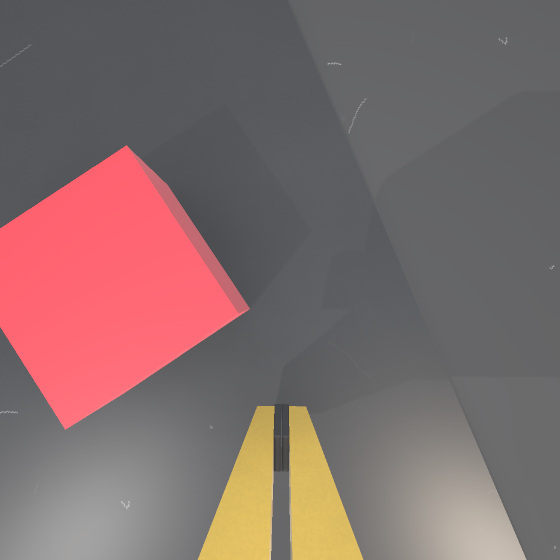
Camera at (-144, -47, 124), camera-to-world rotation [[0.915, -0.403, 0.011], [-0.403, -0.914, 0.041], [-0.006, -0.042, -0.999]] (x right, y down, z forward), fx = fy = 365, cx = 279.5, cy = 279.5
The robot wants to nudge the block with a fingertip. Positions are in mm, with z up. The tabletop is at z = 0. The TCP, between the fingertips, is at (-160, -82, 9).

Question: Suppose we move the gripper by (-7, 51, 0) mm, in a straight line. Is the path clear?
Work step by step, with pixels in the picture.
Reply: Path of the gripper's tip: (281, 419) to (197, 280)
Height above the table: 9 mm to 9 mm
After 26 mm, a finger hits the block at (213, 331).
Answer: No.
